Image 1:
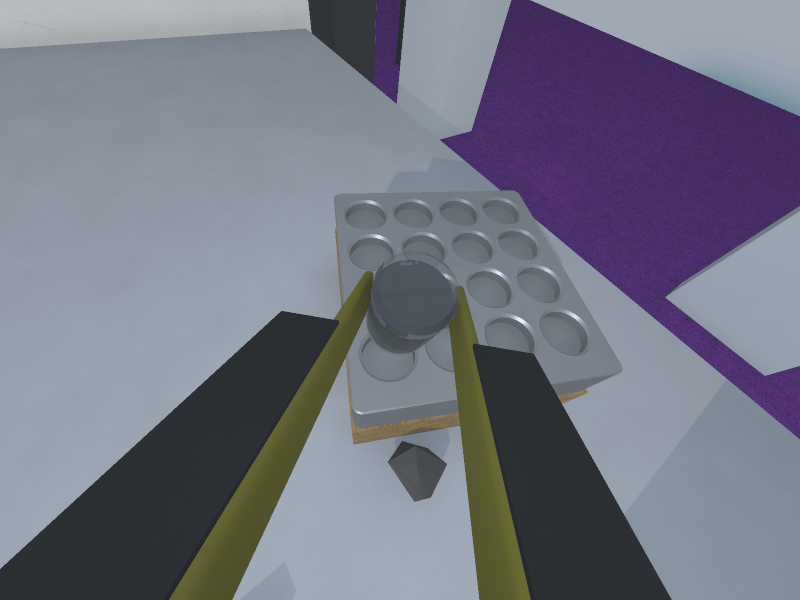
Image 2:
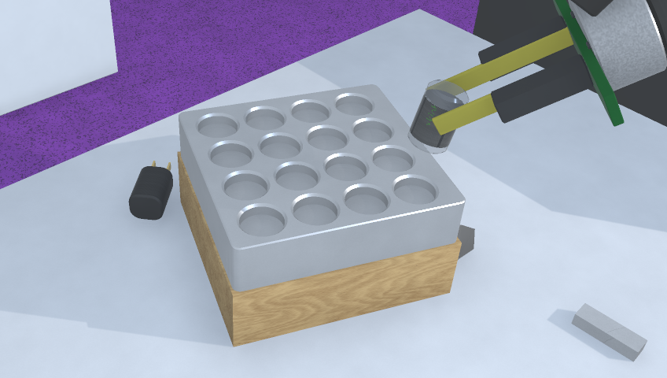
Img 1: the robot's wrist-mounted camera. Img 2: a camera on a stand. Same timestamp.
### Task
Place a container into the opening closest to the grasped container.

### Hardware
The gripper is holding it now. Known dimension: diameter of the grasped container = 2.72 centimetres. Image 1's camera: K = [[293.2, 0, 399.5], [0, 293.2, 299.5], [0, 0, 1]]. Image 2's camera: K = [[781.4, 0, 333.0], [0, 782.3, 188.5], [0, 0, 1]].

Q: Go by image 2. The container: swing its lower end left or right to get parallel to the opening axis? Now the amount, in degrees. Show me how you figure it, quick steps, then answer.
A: Lower end at (426, 143)
30 mm back along its center line: (443, 103)
If it were straight, that would be at (433, 104)
The difference has a component of 9.7 px right
At about 1.62 px/mm, that's 9.7 / 1.62 = 6.0 mm
Its top leans asin(6.0 / 30) = 12° that way, so its lower end points left
Answer: 12° right
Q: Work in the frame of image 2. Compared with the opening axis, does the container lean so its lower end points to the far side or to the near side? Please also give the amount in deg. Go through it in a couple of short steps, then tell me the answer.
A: Lower end at (426, 143)
30 mm back along its center line: (443, 103)
If it were straight, that would be at (433, 104)
The difference has a component of 3.4 px to the far side
At about 0.85 px/mm, that's 3.4 / 0.85 = 4.0 mm
Its top leans asin(4.0 / 30) = 8° that way, so its lower end points to the near side
Answer: 8° to the near side
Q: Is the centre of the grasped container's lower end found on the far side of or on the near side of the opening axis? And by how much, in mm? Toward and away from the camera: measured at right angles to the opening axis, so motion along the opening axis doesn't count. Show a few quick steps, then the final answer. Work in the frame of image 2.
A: Image 2: lower end at (426, 143), opening at (415, 189)
Image 1: lower end at (398, 323), opening at (388, 352)
Let g be the gap along the axis, d the offset away from image 2's camera, and s the offset to the right in image 2
s ≈ 1.9 mm
In image 2 it looks 30.0 mm out along the axis: 0.79 g + 0.62 d = 30.0
In image 1 it looks 1.4 mm across the axis (right is positive): 0.98 d - 0.22 s = 1.4
Solving: g = 36.5 mm, d = 1.9 mm
Answer: 1.9 mm to the far side
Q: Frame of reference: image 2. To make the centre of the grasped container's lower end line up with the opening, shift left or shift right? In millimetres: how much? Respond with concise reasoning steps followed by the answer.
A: Lower end at (426, 143), opening at (415, 189)
Gap along the axis ≈ 36.7 mm
Pushed straight in, it lands at (418, 187)
Its miss has a component of 2.8 px right
Scale that way ≈ 1.49 px/mm
Offset = 2.8 / 1.49 = 1.9 mm
Answer: 1.9 mm left
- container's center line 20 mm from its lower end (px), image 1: (406, 309)
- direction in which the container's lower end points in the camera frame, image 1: [-0.15, 0.33, 0.93]
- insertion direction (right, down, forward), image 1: [-0.11, 0.54, 0.83]
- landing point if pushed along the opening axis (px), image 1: (390, 356)
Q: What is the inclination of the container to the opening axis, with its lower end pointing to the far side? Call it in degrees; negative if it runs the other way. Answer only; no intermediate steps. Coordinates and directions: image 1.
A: +13
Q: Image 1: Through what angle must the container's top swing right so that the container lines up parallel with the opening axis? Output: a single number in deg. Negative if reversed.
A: -5
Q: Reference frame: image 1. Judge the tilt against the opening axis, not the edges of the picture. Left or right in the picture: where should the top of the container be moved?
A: Left
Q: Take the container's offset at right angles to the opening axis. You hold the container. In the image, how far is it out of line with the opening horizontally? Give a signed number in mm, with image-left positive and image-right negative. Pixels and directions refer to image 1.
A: -1.5 mm
